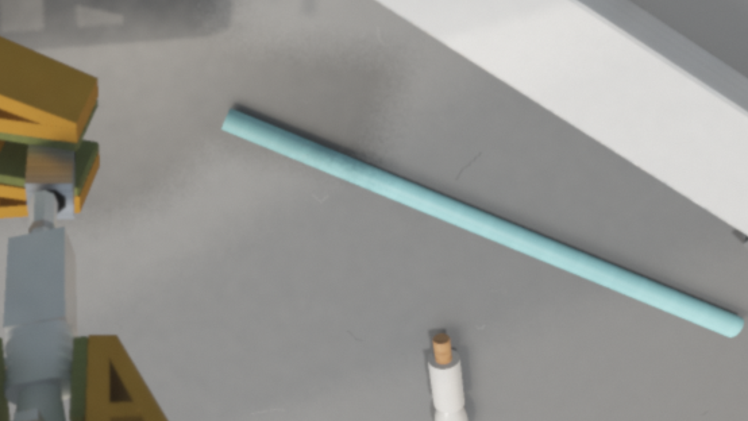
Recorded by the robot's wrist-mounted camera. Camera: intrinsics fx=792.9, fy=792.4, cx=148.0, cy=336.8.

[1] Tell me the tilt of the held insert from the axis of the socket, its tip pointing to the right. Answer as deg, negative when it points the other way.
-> -2
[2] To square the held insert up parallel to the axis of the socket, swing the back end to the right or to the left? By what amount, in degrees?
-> 2° left
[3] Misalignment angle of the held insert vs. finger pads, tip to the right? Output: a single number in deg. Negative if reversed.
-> -2
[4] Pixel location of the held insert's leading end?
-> (43, 200)
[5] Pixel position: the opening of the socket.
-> (50, 201)
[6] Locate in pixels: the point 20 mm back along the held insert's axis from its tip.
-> (41, 277)
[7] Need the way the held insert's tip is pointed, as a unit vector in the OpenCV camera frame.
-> [-0.07, -0.77, 0.64]
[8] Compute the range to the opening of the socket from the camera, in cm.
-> 15.3 cm
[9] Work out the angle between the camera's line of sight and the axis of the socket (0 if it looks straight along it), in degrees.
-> 40
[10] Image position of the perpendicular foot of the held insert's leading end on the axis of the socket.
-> (49, 205)
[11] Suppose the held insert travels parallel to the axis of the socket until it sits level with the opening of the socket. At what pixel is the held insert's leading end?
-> (43, 196)
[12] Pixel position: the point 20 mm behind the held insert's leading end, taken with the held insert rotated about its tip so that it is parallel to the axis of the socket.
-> (38, 276)
